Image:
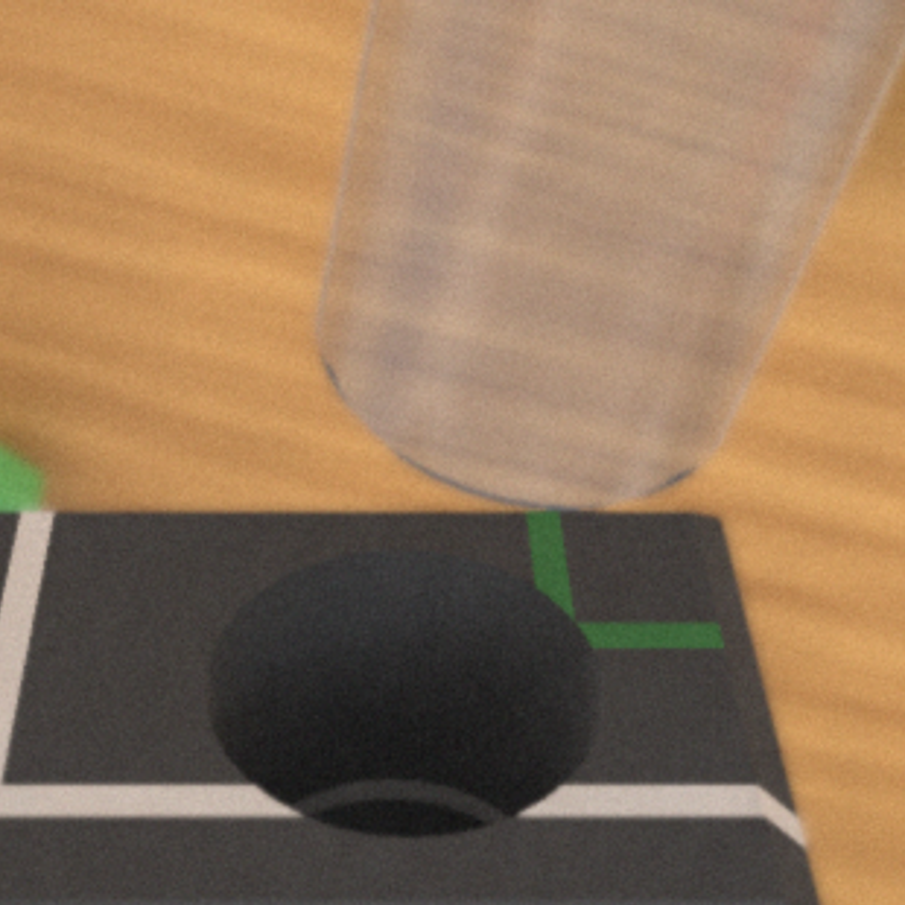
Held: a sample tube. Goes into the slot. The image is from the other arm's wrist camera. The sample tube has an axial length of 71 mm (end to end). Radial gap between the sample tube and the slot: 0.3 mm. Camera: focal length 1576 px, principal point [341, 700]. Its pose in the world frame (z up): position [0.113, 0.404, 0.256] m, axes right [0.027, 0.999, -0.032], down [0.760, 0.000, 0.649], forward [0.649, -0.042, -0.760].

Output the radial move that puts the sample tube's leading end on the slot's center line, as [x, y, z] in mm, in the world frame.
[0.3, -3.7, 4.0]
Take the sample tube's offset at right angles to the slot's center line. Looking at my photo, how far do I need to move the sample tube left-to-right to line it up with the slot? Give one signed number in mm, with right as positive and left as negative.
-3.4 mm
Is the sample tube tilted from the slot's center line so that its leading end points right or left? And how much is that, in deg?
Left, 9°
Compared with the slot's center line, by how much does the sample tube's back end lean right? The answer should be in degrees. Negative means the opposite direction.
9
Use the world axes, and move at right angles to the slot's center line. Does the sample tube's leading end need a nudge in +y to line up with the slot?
No
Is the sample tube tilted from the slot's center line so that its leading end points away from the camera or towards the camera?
Away
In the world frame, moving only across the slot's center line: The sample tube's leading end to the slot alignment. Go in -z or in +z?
+z
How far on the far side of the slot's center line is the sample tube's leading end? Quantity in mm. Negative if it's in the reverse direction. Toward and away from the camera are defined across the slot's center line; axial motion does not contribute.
4.3
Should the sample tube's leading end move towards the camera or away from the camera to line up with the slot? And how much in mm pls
Towards, 4.3 mm
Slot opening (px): [404, 681]
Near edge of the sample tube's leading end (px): [511, 505]
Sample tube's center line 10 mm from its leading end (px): [600, 116]
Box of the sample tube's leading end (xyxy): [333, 249, 705, 510]
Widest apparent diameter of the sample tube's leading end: 382 px
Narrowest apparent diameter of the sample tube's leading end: 247 px
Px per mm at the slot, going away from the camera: 18.7
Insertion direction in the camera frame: [0.00, 0.69, 0.73]
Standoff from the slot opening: 11.5 mm
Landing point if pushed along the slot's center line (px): [496, 611]
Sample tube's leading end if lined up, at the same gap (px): [414, 439]
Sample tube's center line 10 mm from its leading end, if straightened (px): [547, 92]
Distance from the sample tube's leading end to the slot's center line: 5.5 mm
